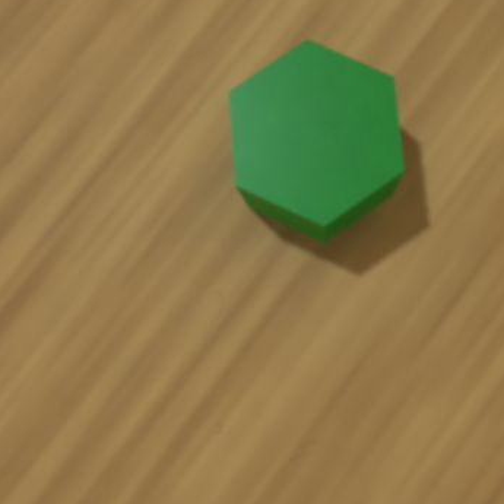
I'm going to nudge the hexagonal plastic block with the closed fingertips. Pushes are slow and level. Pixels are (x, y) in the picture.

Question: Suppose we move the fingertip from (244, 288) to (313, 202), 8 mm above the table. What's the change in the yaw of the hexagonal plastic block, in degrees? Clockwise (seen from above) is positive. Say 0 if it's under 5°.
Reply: -15
